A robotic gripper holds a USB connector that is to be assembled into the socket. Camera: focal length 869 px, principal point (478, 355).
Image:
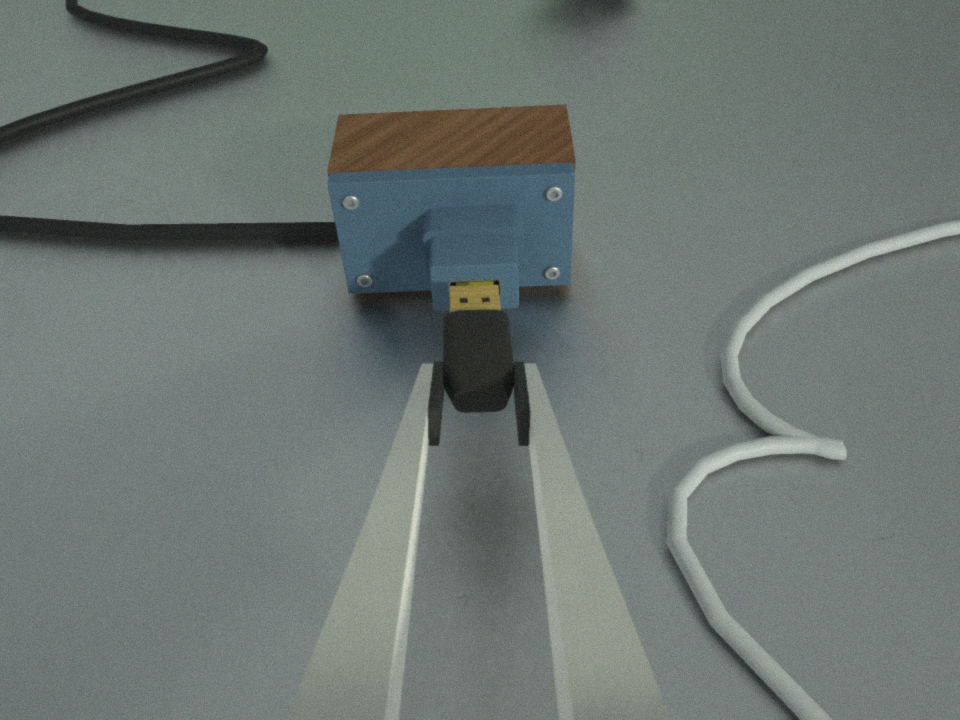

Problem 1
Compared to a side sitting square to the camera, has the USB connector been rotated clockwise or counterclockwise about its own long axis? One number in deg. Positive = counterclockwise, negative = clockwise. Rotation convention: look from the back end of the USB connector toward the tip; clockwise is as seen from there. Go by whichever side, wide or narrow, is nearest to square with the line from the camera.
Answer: -2.4
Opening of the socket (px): (475, 288)

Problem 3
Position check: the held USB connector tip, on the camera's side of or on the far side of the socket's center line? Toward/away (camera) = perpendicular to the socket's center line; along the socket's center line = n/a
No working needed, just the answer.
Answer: Camera's side

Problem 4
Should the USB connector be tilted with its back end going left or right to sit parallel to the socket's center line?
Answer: Left

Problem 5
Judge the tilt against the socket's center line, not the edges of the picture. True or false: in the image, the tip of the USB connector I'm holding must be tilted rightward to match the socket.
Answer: True
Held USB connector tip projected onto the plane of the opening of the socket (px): (473, 270)
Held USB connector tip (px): (473, 291)
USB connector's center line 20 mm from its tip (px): (477, 348)
